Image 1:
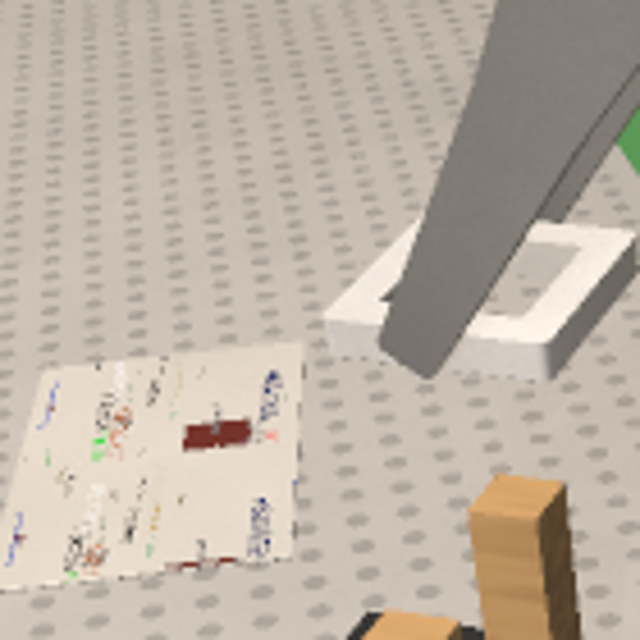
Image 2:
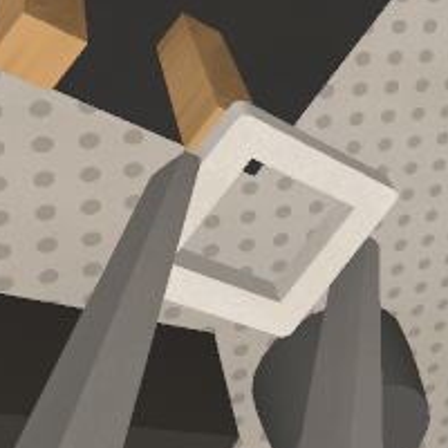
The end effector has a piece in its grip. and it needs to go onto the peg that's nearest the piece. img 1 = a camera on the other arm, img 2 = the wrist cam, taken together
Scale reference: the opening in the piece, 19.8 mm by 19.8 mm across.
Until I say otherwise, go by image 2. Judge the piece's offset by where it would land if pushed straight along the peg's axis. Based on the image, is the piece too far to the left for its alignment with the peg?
No
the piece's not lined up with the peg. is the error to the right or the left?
to the right
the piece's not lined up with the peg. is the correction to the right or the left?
to the left
